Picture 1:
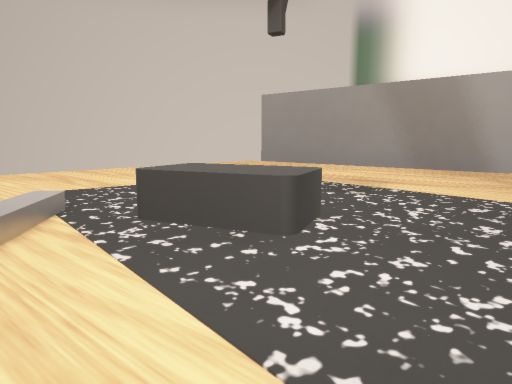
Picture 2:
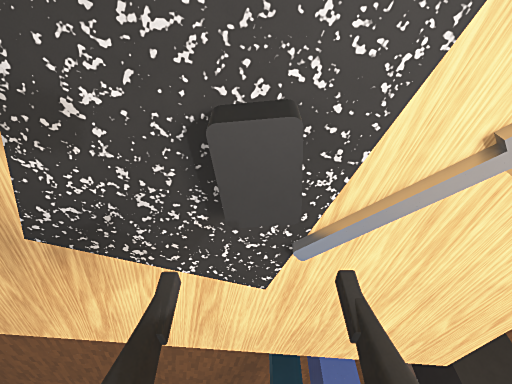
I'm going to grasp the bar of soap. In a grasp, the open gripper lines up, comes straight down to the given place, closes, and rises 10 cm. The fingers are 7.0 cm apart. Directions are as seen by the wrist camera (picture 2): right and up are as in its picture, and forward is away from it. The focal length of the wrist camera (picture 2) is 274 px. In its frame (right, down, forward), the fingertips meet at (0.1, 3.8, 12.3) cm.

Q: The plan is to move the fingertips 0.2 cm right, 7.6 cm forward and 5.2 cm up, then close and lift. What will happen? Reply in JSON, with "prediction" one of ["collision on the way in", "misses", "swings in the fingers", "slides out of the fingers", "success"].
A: {"prediction": "success"}

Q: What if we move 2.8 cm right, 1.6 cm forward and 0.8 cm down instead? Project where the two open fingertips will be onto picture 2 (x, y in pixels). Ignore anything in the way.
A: (243, 283) and (381, 282)

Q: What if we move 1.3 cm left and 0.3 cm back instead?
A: (148, 279) and (308, 278)

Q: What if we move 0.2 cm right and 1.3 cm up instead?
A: (183, 249) and (339, 247)
